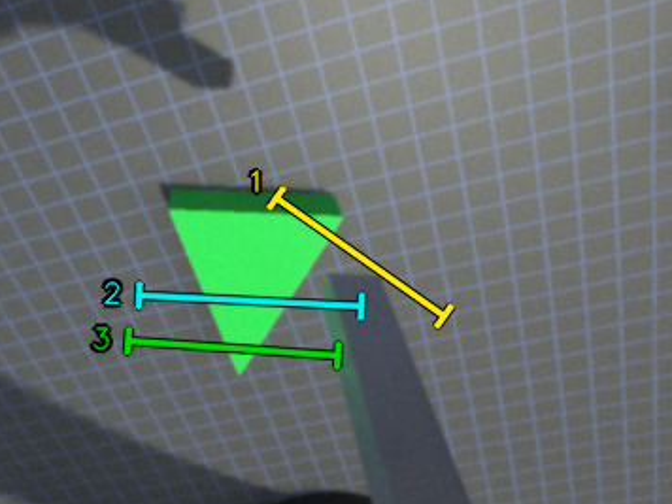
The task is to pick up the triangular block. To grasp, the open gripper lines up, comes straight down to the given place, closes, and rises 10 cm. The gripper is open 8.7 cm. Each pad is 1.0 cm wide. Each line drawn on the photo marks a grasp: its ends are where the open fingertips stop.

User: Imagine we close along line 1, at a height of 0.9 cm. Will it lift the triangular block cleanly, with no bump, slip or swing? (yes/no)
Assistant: no
